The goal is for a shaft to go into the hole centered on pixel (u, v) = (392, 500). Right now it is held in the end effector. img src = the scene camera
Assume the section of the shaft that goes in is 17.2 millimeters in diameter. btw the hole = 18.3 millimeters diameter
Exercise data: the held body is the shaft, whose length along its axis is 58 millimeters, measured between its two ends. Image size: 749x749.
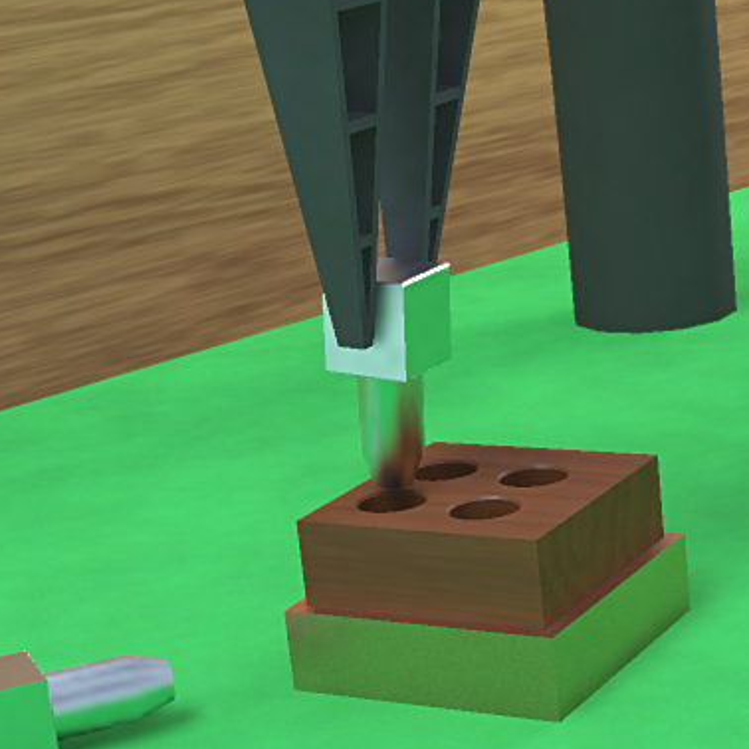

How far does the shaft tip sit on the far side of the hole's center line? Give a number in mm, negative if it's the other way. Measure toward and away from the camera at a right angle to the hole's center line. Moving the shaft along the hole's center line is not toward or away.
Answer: 9.8
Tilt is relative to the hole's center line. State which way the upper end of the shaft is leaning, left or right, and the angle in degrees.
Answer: Right, 4 degrees
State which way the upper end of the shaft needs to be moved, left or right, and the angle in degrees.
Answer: Left, 4 degrees
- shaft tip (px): x=393, y=482
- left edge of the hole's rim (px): x=357, y=504
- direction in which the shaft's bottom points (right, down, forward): [0.02, 0.94, 0.33]
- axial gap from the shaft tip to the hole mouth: 2.2 mm
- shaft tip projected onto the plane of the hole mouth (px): x=394, y=489
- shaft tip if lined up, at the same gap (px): x=391, y=493
